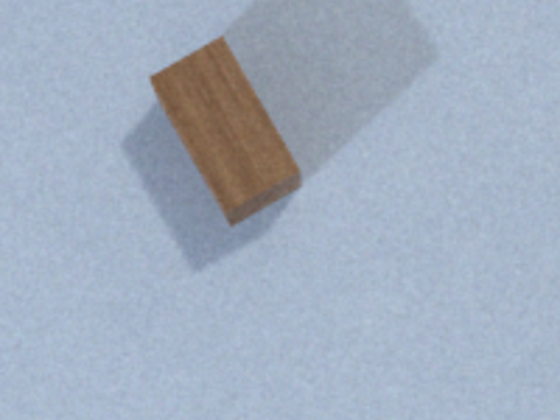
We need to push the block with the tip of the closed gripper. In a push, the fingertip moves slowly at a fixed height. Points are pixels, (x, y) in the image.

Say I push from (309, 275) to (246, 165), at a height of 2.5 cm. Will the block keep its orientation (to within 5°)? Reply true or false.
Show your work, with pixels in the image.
In the image, it goes mostly up.
The center of mass is at (226, 134). Projected to the push's height, it's at (225, 130).
The push's line passes through the center of mass.
Pushing up, through the center of mass, slides it with almost no turn.
Answer: true
